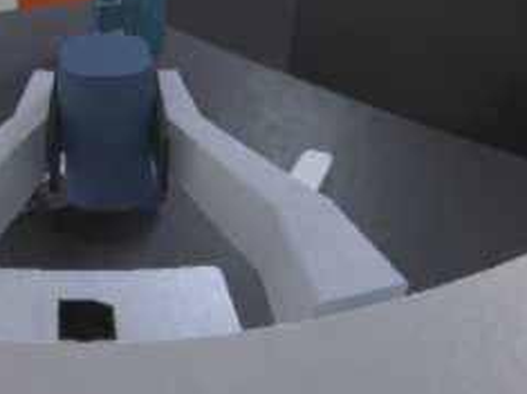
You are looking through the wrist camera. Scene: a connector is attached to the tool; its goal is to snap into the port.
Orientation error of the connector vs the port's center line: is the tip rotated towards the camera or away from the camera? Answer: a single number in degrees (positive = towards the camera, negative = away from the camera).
-5.5

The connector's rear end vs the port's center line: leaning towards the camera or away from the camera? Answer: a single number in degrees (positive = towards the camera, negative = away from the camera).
5.5

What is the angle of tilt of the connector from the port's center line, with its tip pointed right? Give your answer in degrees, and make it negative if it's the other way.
2.0

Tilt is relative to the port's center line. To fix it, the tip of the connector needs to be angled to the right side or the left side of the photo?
It needs to be angled to the left side.

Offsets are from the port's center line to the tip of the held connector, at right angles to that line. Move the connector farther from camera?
No
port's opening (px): [86, 322]
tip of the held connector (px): [110, 219]
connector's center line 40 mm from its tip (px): [105, 73]

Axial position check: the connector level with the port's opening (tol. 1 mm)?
no
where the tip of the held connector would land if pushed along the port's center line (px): [110, 308]
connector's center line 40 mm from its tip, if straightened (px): [112, 65]
